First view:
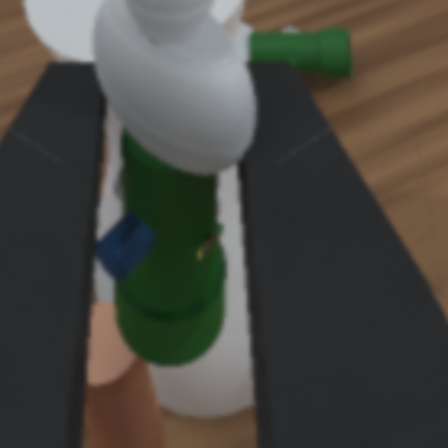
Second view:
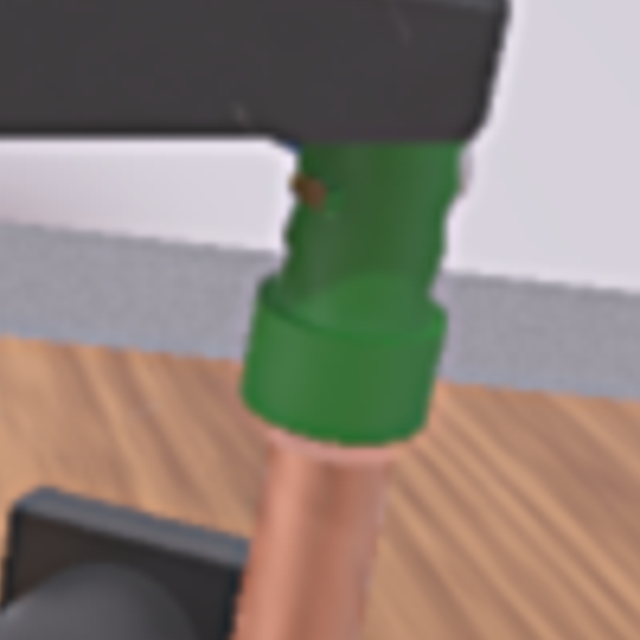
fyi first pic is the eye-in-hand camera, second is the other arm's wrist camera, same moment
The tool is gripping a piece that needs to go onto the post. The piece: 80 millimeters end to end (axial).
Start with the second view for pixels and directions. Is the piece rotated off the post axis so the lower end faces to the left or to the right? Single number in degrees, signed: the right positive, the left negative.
-1
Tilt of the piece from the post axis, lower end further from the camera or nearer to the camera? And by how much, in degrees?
9° further
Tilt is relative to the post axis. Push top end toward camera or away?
away
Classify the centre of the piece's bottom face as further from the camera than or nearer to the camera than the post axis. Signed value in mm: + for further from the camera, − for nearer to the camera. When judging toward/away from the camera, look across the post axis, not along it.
-10.5
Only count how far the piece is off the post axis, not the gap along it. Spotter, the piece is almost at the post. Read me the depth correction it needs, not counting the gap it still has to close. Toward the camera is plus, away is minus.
-10.5 mm
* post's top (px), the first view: (102, 341)
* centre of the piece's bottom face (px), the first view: (169, 307)
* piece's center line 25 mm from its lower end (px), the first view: (169, 172)
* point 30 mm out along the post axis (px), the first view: (58, 189)
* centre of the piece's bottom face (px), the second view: (332, 406)
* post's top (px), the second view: (331, 445)
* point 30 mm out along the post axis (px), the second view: (396, 86)
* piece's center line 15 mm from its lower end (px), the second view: (367, 228)
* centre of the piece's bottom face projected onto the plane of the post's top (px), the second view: (319, 478)
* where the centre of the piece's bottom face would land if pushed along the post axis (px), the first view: (176, 336)
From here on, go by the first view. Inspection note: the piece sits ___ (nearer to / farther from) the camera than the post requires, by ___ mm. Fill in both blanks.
Nearer to, 3.4 mm
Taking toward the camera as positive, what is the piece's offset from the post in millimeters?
3.4 mm
